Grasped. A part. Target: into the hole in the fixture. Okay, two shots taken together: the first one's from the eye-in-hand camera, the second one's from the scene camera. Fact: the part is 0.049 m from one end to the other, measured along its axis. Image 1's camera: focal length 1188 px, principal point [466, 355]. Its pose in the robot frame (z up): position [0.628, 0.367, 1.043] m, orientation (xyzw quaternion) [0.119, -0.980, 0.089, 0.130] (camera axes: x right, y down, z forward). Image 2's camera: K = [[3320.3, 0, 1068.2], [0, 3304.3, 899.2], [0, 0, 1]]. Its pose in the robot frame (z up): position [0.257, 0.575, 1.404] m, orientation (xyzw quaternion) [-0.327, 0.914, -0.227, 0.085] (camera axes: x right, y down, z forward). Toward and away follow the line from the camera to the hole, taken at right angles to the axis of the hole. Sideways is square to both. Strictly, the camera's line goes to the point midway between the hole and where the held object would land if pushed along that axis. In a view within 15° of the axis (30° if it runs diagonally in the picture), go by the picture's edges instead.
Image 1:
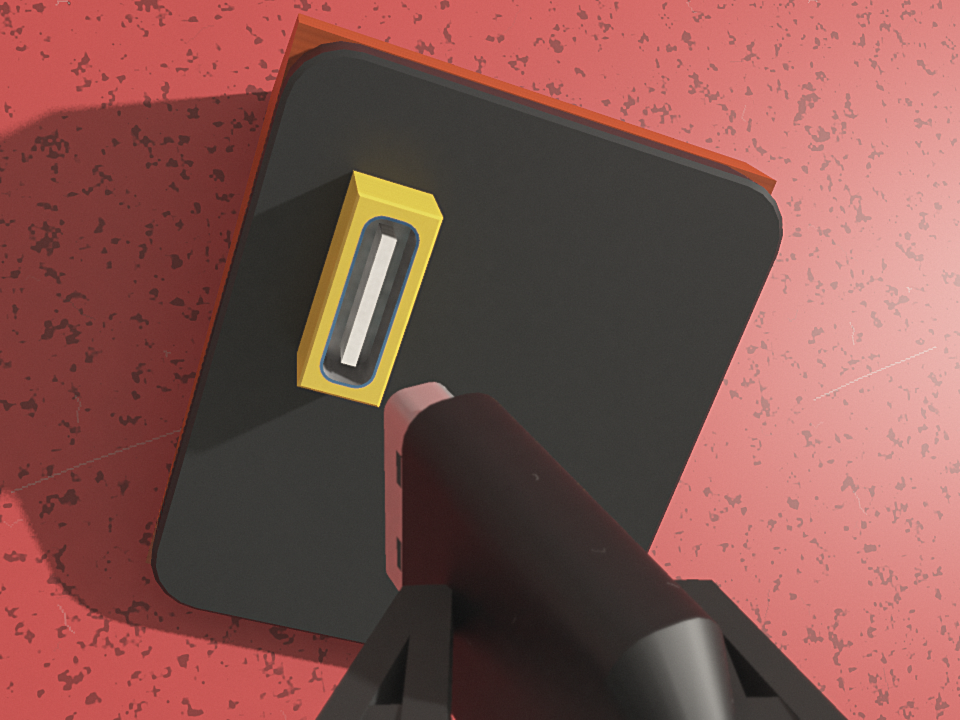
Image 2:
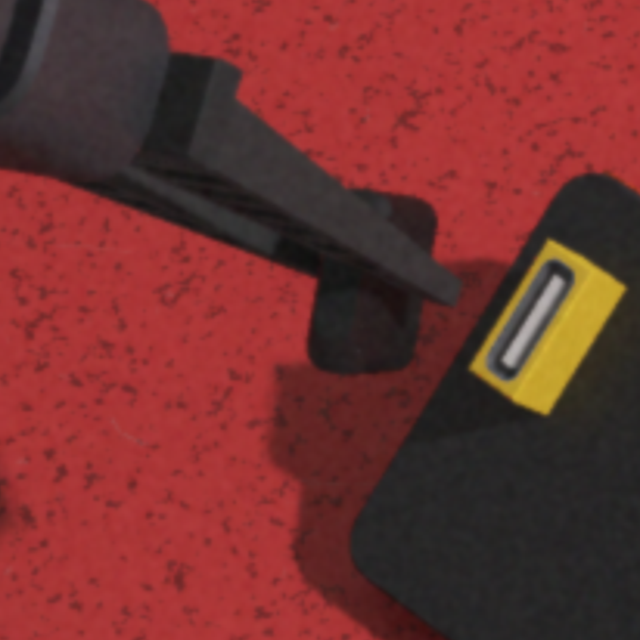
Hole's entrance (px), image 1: [368, 304]
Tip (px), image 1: [414, 484]
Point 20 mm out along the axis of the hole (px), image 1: [377, 354]
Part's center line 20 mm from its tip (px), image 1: [505, 597]
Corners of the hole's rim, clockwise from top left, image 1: [370, 214], [420, 229], [367, 389], [318, 376]
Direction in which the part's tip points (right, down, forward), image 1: [-0.46, -0.46, 0.76]
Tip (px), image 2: [407, 283]
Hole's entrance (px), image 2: [530, 320]
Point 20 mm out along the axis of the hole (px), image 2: [480, 296]
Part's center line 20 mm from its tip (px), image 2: [381, 283]
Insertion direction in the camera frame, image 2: [0.33, 0.06, 0.94]
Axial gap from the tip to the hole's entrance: 48.7 mm
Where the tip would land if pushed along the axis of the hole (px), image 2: [533, 341]
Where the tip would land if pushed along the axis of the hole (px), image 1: [383, 329]
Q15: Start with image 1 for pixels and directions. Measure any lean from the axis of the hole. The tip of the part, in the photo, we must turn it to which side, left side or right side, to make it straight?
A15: right
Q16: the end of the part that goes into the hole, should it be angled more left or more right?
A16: right
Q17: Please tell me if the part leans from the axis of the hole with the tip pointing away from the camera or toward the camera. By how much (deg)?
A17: 12° toward
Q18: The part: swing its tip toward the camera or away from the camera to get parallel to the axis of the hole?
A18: Away
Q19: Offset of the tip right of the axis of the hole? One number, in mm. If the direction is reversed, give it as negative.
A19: 1.4
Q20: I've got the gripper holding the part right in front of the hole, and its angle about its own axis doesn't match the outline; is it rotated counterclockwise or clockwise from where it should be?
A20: It's rotated 20° counterclockwise from where it should be.
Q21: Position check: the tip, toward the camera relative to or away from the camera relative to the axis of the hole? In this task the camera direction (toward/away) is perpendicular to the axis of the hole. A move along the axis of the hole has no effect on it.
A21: Away
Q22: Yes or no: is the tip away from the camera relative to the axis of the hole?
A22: Yes
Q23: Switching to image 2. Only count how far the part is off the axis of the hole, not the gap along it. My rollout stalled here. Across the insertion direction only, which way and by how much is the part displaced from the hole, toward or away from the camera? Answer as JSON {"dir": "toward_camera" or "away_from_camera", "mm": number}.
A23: {"dir": "toward_camera", "mm": 2.7}
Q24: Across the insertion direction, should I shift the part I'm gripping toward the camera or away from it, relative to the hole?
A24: I should shift it away from the camera.
